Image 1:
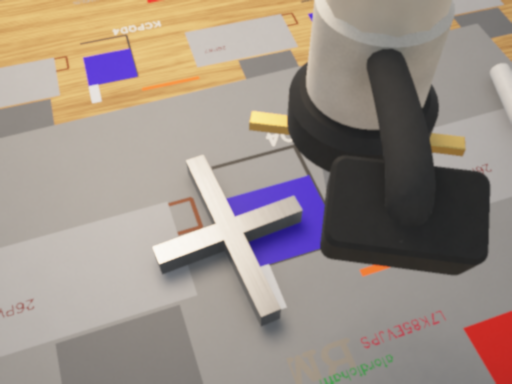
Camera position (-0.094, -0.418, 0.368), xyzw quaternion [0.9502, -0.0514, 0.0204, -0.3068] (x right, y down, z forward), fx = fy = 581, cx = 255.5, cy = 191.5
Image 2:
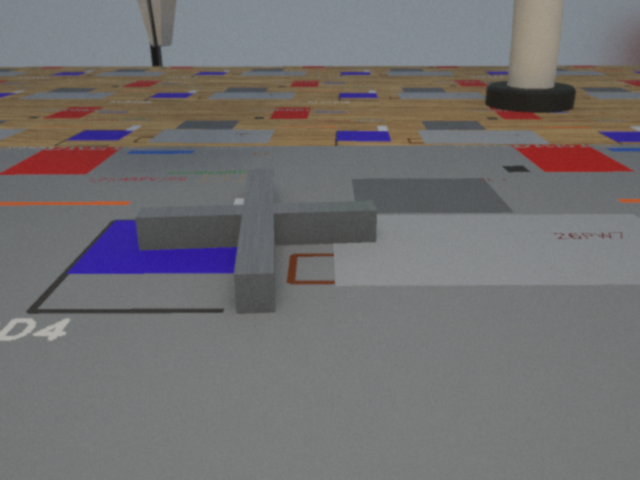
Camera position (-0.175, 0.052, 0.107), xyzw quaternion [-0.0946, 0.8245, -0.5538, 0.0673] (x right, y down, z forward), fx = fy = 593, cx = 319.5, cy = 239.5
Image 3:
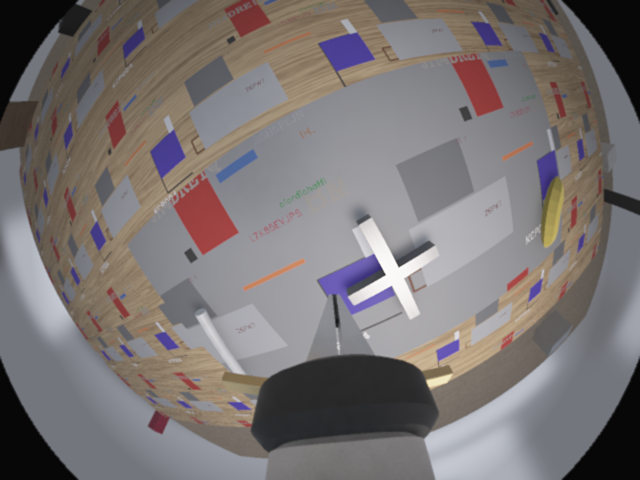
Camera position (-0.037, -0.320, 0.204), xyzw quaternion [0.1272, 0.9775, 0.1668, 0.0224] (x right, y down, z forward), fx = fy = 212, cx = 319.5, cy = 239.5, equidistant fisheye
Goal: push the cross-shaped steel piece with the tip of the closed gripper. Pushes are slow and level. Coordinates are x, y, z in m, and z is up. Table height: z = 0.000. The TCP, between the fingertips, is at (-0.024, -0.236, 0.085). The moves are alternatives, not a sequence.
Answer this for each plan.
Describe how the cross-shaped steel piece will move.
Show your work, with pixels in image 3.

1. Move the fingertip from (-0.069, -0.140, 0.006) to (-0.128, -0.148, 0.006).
Center of mass: (393, 273)
Path: (383, 313) to (426, 295)
Looking along the push, its line passes 0.052 m right of the center of mass.
Pushing on the right turns it counterclockwise.
Answer: It slides, and turns counterclockwise by about 25° (seen from above).

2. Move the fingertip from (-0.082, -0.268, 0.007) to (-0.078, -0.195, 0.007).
Center of mass: (393, 273)
Path: (379, 210) to (385, 275)
Looking along the push, its line passes 0.008 m right of the center of mass.
Pushing on the right turns it counterclockwise.
Answer: It slides, and turns counterclockwise by about 20° (seen from above).

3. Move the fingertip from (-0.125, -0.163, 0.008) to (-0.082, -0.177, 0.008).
Center of mass: (393, 273)
Path: (425, 287) to (390, 287)
Looking along the push, its line passes 0.019 m left of the center of mass.
Pushing on the left turns it clockwise.
Answer: It slides, and turns clockwise by about 20° (seen from above).
